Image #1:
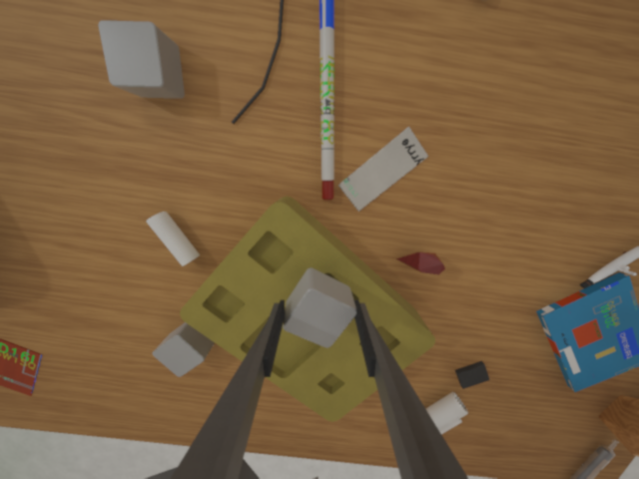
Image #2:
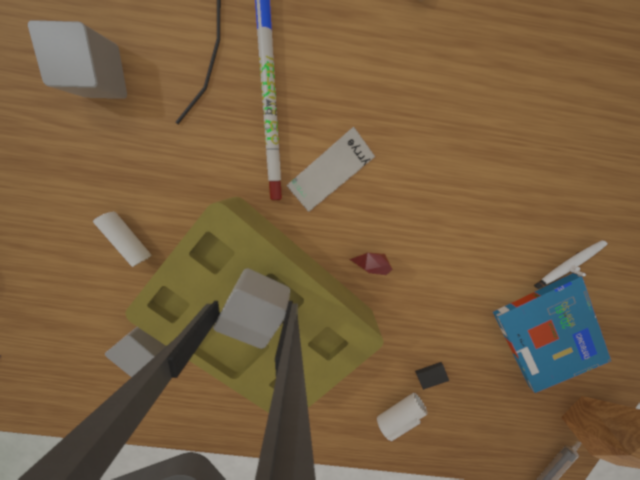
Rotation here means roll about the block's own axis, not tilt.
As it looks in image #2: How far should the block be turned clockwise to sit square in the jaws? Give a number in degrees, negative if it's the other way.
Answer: -31
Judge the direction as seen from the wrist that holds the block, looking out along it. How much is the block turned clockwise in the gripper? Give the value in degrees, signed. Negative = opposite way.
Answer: 31
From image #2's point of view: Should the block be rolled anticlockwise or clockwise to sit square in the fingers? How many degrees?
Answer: 31° anticlockwise
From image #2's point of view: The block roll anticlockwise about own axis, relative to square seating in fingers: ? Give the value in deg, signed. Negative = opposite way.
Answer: -31
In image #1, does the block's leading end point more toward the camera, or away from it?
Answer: away
